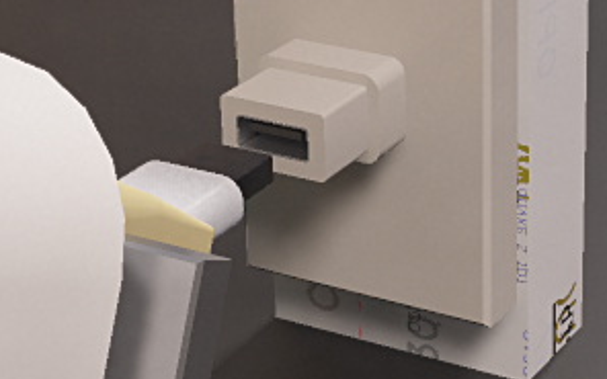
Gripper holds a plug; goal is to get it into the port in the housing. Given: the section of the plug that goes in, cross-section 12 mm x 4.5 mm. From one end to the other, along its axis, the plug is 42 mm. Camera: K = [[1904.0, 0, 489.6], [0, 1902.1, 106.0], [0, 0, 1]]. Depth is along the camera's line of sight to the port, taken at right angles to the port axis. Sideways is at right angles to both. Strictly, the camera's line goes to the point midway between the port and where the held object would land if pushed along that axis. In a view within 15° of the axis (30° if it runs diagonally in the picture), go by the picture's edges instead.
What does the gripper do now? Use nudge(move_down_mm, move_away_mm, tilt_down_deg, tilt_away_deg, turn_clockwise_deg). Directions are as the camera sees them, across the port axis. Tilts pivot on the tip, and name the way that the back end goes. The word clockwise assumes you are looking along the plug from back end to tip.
nudge(-0.2, 0.2, 0, 0, 0)
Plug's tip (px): (240, 161)
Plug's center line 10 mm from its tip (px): (201, 186)
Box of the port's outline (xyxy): [237, 115, 308, 161]
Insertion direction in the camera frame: [0.46, -0.34, 0.82]
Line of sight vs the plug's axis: 42 degrees
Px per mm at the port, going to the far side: 4.9
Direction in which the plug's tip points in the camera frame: [0.45, -0.35, 0.82]
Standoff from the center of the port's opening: 9.4 mm
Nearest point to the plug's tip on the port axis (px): (238, 160)
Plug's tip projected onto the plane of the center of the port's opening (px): (274, 138)
